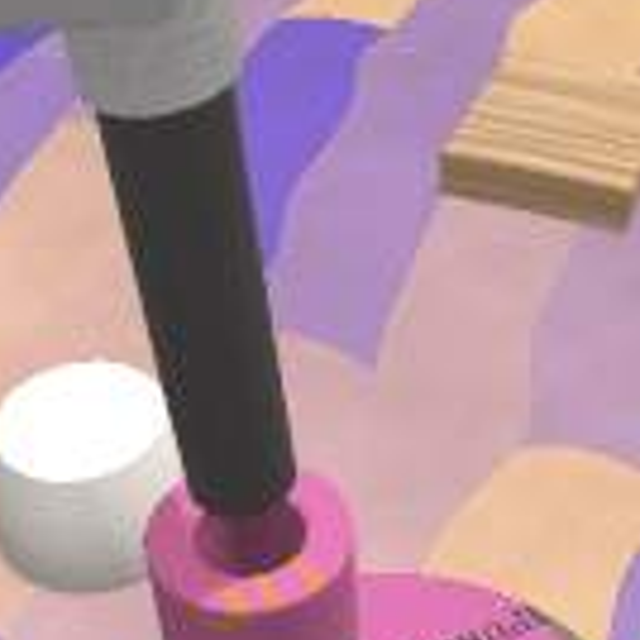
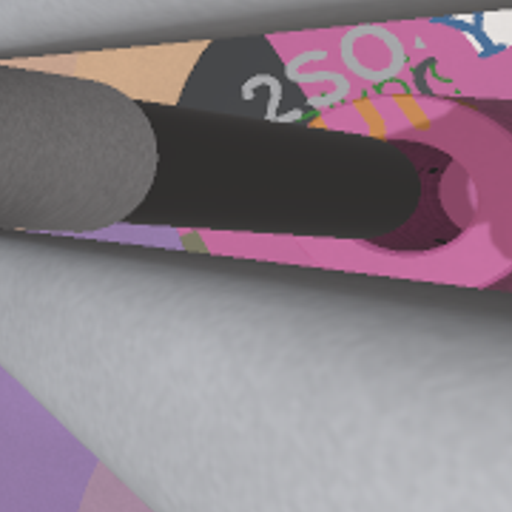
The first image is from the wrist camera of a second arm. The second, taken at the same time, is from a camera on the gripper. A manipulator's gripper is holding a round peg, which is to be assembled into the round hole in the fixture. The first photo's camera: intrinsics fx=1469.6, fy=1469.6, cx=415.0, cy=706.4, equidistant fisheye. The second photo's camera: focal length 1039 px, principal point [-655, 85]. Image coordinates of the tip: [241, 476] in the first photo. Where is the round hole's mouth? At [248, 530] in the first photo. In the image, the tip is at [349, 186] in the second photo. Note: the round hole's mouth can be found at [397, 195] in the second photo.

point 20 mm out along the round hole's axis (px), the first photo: [235, 407]
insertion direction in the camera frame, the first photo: [-0.01, 0.59, 0.80]
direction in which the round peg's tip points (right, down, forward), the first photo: [0.05, 0.54, 0.84]
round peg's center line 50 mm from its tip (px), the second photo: [104, 158]
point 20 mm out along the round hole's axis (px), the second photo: [302, 196]
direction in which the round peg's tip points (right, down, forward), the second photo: [0.90, 0.10, 0.42]
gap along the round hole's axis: 10 mm
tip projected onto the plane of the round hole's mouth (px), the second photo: [396, 186]
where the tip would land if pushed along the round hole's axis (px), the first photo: [248, 537]
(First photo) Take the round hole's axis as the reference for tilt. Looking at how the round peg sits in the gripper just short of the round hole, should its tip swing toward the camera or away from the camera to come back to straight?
Its tip should swing 3° toward the camera.
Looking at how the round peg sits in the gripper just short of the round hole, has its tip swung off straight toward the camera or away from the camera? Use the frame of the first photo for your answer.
Its tip has swung 3° away from the camera.
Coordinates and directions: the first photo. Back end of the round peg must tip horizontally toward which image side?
Right
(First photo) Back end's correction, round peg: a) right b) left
a
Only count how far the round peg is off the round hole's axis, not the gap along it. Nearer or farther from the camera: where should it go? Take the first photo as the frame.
farther
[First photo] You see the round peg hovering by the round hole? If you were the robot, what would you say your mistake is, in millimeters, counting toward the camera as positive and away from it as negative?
+1 mm
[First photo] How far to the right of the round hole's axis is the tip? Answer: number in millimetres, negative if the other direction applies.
0
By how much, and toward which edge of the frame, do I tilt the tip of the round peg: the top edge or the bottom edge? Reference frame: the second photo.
3° toward the top edge
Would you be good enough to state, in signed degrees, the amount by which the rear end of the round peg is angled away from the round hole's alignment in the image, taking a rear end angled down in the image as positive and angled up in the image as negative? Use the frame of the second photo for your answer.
-3°
